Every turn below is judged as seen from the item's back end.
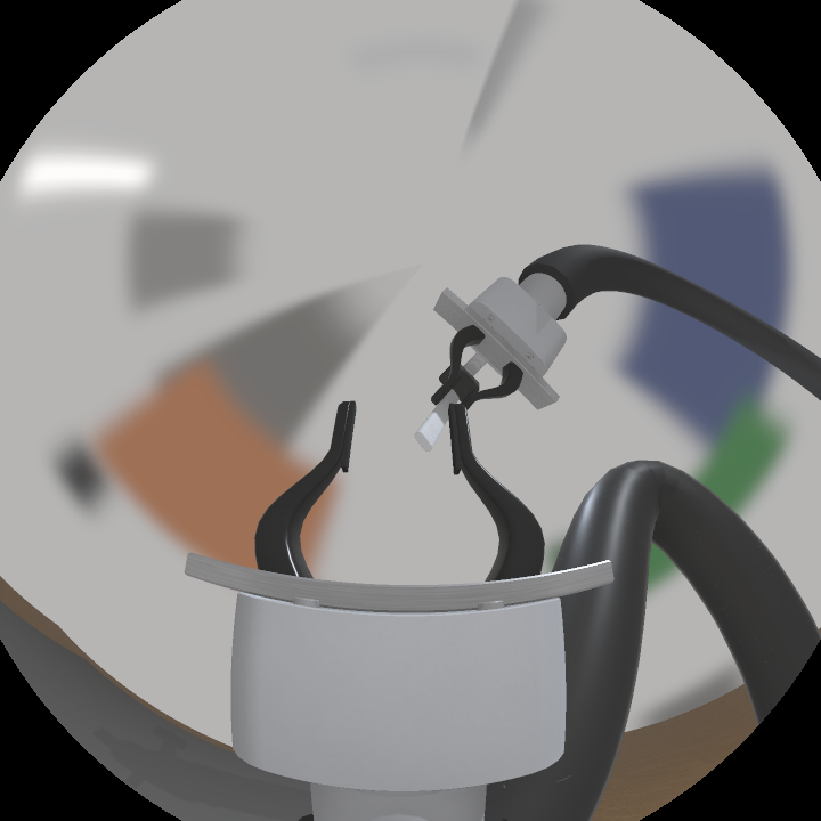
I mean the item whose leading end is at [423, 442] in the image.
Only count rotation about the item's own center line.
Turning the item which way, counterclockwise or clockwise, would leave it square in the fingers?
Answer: Clockwise
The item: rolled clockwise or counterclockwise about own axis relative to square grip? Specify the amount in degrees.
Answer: Counterclockwise, 10.5°
